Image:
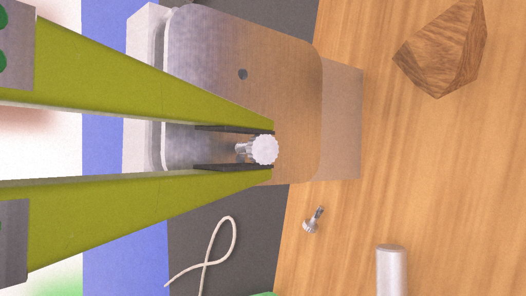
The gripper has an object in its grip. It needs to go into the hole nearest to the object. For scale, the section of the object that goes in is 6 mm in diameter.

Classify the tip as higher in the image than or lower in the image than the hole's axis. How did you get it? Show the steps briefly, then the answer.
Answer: Tip at (239, 147), hole at (240, 159)
Gap along the axis ≈ 1.7 mm
Pushed straight in, it lands at (237, 147)
Its miss has a component of 11.4 px up in the image
Scale that way ≈ 1.94 px/mm
Offset = 11.4 / 1.94 = 5.9 mm
=> Higher
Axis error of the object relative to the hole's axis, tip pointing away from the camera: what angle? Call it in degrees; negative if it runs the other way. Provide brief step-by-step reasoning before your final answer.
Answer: Tip at (239, 147)
20 mm back along its center line: (259, 149)
If it were straight, that would be at (265, 148)
The difference has a component of 5.9 px towards the camera
At about 1.65 px/mm, that's 5.9 / 1.65 = 3.6 mm
Its back end leans asin(3.6 / 20) = 10° that way, so its tip points away from the camera
=> +10
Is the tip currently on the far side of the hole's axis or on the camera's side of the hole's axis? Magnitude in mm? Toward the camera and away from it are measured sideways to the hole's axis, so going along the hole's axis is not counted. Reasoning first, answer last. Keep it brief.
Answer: Tip at (239, 147), hole at (240, 159)
Gap along the axis ≈ 1.7 mm
Pushed straight in, it lands at (237, 147)
Its miss has a component of 3.1 px towards the camera
Scale that way ≈ 1.56 px/mm
Offset = 3.1 / 1.56 = 2.0 mm
=> Camera's side, 2.0 mm
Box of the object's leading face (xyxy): [234, 142, 244, 153]
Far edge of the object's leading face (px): (244, 148)
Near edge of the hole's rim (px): (235, 159)
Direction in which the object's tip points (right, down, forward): [-0.51, -0.03, 0.86]
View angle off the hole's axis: 37°
